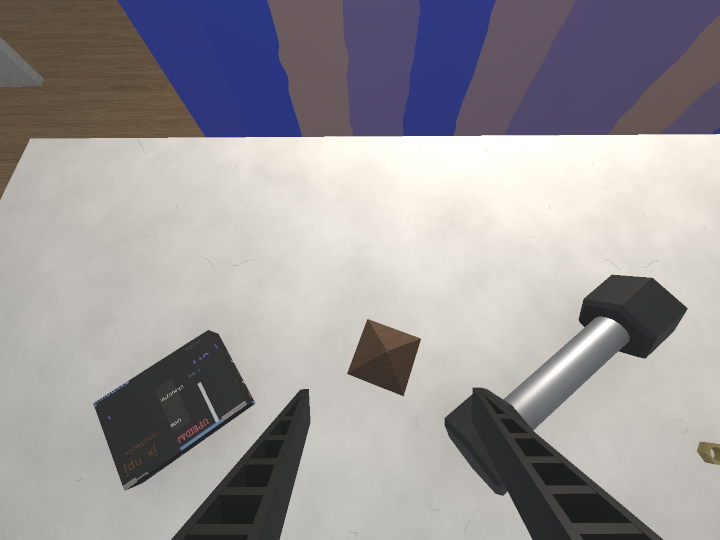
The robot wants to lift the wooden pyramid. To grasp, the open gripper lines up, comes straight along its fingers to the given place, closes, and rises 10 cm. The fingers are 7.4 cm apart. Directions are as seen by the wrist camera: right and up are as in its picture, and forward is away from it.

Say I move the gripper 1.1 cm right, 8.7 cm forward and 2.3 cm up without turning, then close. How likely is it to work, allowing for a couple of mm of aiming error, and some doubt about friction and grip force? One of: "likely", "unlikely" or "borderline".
unlikely

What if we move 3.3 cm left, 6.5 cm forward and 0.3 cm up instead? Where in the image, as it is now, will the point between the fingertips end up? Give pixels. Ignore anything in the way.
(330, 358)

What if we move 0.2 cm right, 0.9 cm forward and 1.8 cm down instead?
(392, 434)

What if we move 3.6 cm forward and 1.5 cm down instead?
(384, 405)

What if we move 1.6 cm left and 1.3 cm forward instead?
(354, 393)

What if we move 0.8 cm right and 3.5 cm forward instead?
(397, 378)

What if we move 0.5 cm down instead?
(390, 415)

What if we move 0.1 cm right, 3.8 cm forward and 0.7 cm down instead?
(385, 389)

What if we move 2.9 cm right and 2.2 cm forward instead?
(440, 387)
